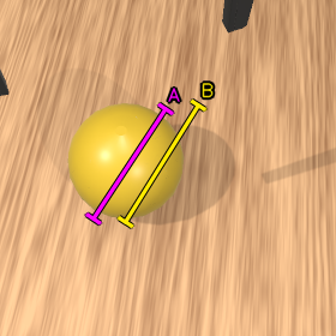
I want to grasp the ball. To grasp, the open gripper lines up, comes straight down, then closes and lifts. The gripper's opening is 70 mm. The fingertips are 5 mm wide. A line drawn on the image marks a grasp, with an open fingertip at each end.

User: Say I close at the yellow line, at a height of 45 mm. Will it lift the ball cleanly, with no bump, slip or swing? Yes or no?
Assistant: No
